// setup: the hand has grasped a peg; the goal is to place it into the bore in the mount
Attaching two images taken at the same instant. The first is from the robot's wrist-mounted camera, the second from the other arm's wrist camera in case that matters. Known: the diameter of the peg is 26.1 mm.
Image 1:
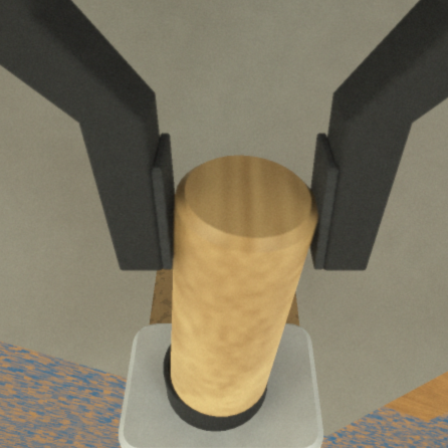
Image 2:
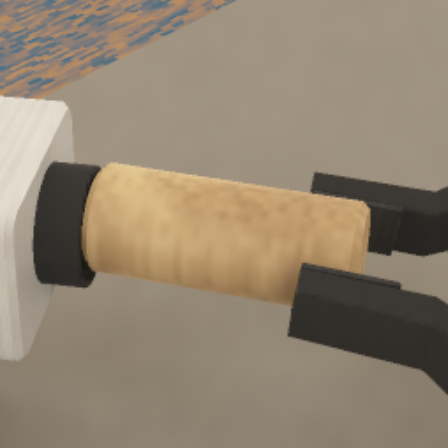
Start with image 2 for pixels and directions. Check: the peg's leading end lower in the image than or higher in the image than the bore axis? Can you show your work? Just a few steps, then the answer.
Tip at (97, 215), bore at (93, 226)
Gap along the axis ≈ 1.3 mm
Pushed straight in, it lands at (92, 215)
Its miss has a component of 11.2 px up in the image
Scale that way ≈ 4.19 px/mm
Offset = 11.2 / 4.19 = 2.7 mm
Final answer: higher
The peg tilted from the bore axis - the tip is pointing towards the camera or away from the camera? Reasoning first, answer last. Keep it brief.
If it were straight, the peg would be seen about 78° from end-on
It's seen about 74° from end-on
Its back end leans 78 - 74 = 4° towards the camera, so its tip points away from the camera
Final answer: away
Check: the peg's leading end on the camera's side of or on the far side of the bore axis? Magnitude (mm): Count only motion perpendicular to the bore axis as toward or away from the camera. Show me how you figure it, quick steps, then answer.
Image 2: tip at (97, 215), bore at (93, 226)
Image 1: tip at (218, 373), bore at (216, 362)
Let g be the gap along the axis, d the offset away from image 2's camera, and s the offset downward in image 2
s ≈ -2.7 mm
In image 2 it looks 0.7 mm out along the axis: 0.98 g + 0.2 d = 0.7
In image 1 it looks 0.7 mm across the axis (right is positive): -0.77 d + 0.64 s = 0.7
Solving: g = 1.4 mm, d = -3.2 mm
Final answer: 3.2 mm to the camera's side
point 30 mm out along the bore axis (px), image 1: (213, 295)
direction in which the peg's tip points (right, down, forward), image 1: [-0.10, 0.68, 0.72]
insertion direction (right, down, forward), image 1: [0.00, 0.69, 0.73]
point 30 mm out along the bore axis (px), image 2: (217, 239)
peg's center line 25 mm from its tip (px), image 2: (199, 232)
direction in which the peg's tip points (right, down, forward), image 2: [-0.96, -0.14, 0.24]
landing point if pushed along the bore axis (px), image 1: (219, 375)
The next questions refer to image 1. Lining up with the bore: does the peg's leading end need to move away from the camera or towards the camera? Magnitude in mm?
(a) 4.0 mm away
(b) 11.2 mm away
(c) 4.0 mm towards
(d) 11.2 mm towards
a
